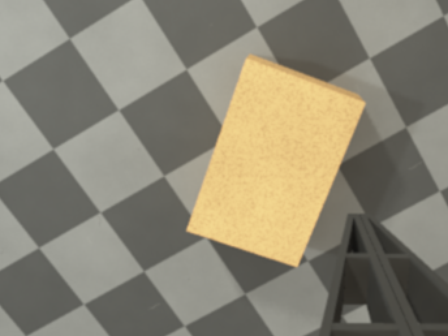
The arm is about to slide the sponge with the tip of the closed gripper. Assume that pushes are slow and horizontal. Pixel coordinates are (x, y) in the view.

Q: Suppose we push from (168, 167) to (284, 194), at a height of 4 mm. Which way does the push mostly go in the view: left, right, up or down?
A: right

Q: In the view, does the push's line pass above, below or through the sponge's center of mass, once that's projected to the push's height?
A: Below it

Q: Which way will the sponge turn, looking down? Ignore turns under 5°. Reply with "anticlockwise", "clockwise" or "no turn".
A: anticlockwise
